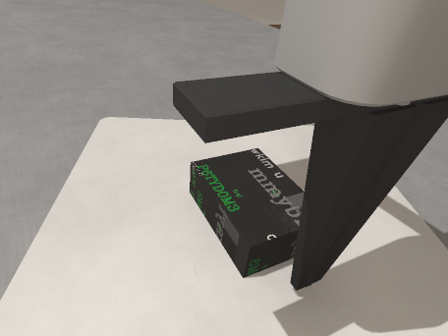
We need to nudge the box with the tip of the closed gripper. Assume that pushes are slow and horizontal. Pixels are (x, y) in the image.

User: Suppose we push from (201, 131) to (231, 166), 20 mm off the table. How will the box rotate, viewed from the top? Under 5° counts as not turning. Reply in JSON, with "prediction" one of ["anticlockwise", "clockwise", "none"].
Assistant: {"prediction": "none"}
